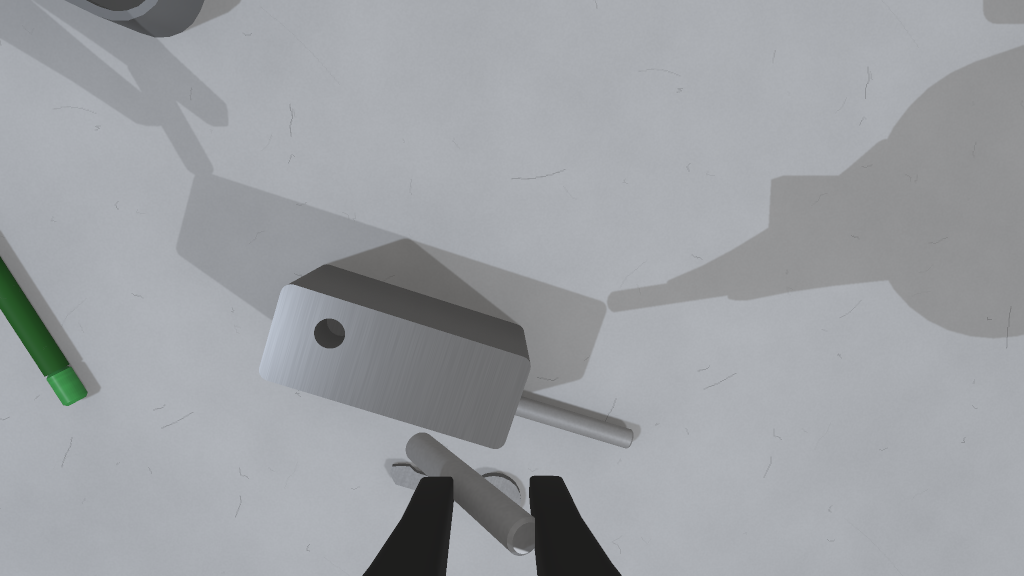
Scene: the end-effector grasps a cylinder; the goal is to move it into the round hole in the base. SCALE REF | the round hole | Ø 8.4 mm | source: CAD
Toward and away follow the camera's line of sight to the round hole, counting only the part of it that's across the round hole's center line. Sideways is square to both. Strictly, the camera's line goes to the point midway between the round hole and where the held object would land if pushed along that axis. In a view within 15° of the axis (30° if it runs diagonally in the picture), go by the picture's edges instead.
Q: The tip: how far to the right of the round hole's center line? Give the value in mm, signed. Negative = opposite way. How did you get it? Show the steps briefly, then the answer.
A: Tip at (418, 446), round hole at (329, 333)
Gap along the axis ≈ 42.6 mm
Pushed straight in, it lands at (434, 387)
Its miss has a component of 117.8 px right
Scale that way ≈ 3.69 px/mm
Offset = 117.8 / 3.69 = 31.9 mm
Final answer: 31.9
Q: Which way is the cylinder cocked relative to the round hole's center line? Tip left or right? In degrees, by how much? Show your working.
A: Tip at (418, 446)
30 mm back along its center line: (484, 502)
If it were straight, that would be at (401, 511)
The difference has a component of 70.1 px right
At about 5.57 px/mm, that's 70.1 / 5.57 = 12.6 mm
Its rear end leans asin(12.6 / 30) = 25° that way, so its tip points left
Final answer: left, 25 deg
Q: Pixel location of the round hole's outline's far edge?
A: (322, 346)
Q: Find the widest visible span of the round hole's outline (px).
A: 31 px
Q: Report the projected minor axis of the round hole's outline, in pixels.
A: 30 px
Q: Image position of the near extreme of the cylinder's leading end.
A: (423, 434)
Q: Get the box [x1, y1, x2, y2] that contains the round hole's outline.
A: [314, 318, 345, 348]
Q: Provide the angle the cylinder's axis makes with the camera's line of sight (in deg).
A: 31 deg
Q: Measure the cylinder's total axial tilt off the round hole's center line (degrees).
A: 29 deg
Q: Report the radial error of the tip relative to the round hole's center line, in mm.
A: 32.0 mm
